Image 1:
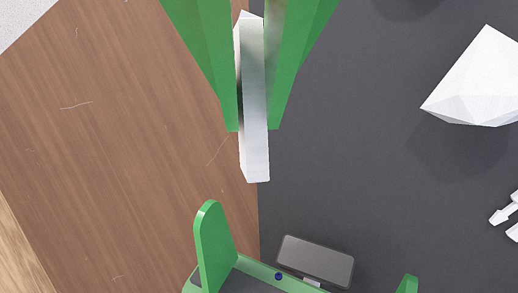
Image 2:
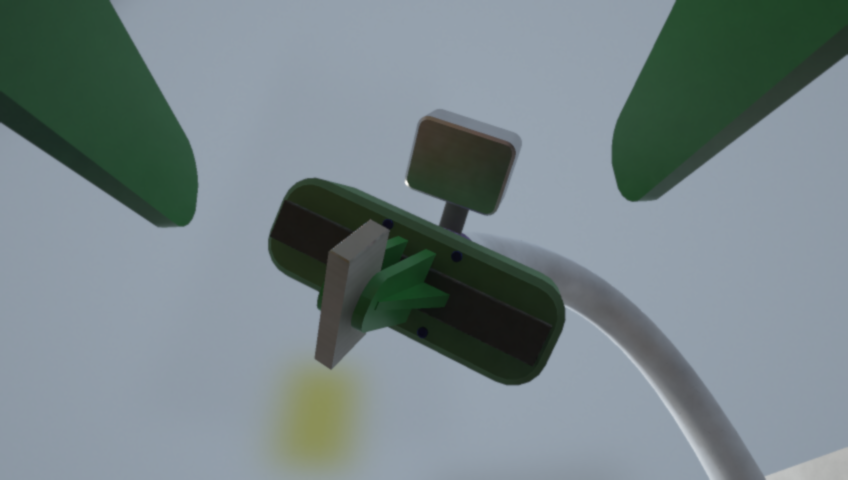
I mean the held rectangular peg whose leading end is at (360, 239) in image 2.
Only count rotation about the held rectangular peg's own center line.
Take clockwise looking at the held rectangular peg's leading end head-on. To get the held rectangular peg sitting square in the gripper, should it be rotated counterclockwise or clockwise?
Counterclockwise
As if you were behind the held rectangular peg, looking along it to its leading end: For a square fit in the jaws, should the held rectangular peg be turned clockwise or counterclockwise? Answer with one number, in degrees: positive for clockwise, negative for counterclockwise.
5.9
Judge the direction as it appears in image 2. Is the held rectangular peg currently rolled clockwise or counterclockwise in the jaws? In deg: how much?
5.9 degrees clockwise
